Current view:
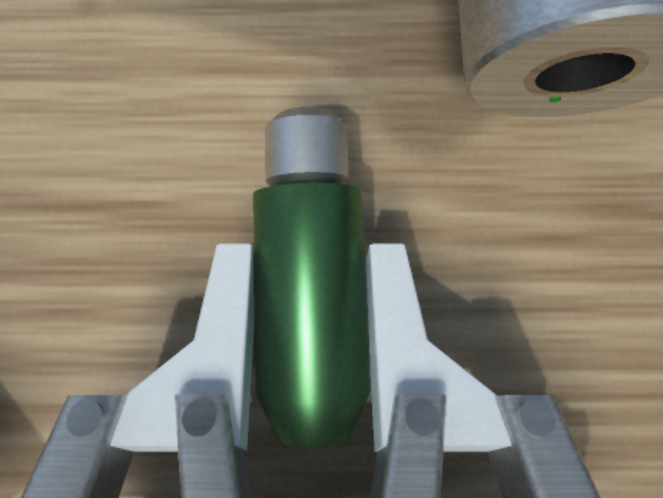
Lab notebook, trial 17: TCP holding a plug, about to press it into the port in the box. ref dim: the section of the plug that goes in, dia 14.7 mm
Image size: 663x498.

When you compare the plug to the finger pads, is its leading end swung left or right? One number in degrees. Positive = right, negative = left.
-2
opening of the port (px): [583, 74]
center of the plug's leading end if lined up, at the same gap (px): [586, 98]
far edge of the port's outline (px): [573, 91]

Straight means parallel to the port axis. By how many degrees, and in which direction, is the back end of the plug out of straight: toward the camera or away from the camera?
3°, away from the camera

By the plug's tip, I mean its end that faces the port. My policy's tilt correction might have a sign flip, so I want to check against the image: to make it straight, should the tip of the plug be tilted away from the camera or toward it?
The tip should be tilted away from the camera.
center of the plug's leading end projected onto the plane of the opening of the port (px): [305, 93]

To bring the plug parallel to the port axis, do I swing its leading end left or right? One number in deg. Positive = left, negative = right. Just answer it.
-1
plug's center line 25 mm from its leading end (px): [309, 256]
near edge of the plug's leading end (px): [297, 107]

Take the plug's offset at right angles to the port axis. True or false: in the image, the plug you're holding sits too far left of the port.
True

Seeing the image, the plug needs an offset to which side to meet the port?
The right
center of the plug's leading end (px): [305, 116]
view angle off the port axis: 68°
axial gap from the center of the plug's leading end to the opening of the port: 4.4 mm
